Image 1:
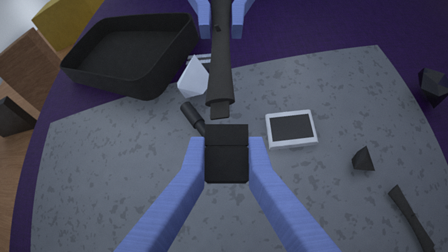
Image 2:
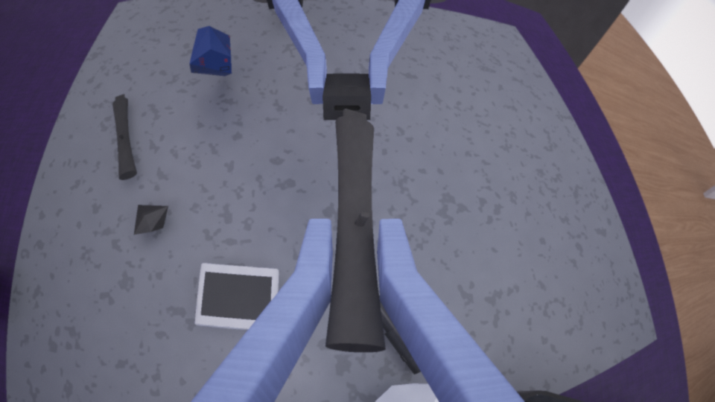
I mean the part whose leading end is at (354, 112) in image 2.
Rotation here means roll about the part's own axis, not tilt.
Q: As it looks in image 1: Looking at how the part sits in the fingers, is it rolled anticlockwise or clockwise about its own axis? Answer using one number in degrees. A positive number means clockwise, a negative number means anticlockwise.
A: -19
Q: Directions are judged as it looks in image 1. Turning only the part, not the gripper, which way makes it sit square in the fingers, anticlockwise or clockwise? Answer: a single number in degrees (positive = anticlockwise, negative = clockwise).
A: -19
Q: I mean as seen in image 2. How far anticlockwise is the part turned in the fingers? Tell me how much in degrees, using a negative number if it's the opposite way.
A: -19
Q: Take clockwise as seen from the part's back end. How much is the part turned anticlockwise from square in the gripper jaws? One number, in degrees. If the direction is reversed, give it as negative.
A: -19
